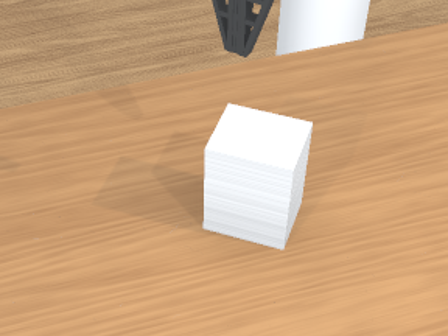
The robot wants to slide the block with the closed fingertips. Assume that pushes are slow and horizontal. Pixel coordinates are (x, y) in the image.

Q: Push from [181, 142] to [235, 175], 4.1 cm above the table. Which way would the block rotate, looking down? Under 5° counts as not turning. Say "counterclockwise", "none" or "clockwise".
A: counterclockwise
